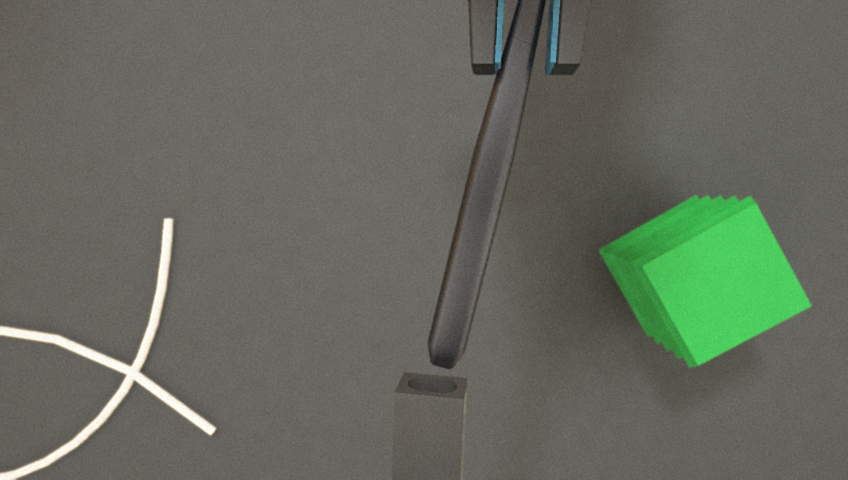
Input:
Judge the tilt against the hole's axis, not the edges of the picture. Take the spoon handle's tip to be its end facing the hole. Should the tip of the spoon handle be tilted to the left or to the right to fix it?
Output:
The tip should be tilted to the right.

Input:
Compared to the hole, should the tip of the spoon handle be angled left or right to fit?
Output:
Right.

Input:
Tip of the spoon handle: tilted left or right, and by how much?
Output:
Left by 11°

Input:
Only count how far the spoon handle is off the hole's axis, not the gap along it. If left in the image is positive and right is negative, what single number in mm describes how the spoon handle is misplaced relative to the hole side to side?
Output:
-1.8 mm

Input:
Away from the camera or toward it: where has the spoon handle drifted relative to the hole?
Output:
Away from it

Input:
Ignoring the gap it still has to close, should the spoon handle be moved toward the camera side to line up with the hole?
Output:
Yes

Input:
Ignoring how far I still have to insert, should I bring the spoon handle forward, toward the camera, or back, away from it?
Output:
I should bring it forward.
